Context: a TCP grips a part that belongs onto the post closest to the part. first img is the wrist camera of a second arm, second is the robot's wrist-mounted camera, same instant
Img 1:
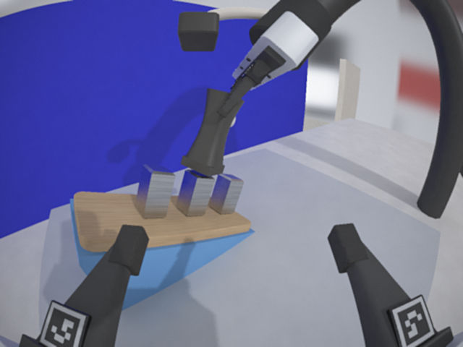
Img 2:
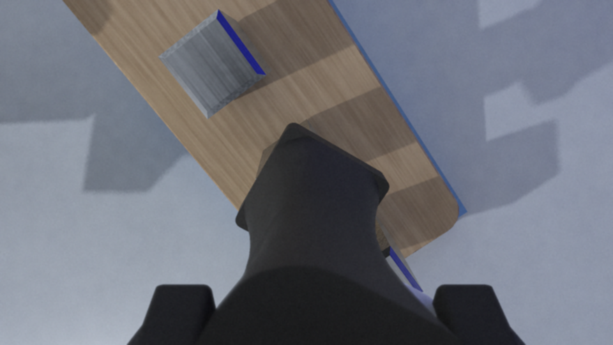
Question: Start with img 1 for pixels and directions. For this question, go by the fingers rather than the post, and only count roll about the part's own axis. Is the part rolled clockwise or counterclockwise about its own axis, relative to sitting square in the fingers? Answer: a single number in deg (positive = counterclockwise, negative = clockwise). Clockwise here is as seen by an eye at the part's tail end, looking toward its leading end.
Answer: -30
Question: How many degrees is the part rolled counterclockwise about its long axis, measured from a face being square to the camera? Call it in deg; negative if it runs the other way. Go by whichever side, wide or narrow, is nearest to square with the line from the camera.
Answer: -26
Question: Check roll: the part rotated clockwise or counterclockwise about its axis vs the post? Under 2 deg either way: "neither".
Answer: counterclockwise
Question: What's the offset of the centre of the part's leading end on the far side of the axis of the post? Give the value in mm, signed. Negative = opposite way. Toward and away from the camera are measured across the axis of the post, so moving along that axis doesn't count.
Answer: 2.0
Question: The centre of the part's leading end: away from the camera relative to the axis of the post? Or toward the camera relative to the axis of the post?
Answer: away
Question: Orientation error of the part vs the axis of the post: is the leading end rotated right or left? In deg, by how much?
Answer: left, 1 deg
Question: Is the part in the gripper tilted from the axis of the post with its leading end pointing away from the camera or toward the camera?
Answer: away
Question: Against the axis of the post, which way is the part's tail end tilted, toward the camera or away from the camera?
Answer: toward
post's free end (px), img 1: [200, 173]
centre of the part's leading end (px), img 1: [202, 168]
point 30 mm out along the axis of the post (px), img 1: [208, 145]
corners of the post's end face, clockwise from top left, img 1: [188, 169], [202, 170], [213, 177], [198, 175]
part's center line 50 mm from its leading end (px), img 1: [216, 122]
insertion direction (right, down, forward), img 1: [-0.30, 0.94, 0.16]
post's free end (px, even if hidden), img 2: [304, 188]
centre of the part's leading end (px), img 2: [311, 193]
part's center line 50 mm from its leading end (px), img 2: [313, 278]
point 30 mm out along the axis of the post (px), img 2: [308, 224]
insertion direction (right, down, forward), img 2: [-0.04, -0.28, 0.96]
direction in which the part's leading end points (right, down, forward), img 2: [0.00, -0.29, 0.96]
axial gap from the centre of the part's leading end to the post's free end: 4.3 mm
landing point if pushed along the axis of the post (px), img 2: [310, 189]
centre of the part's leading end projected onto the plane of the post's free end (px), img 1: [200, 172]
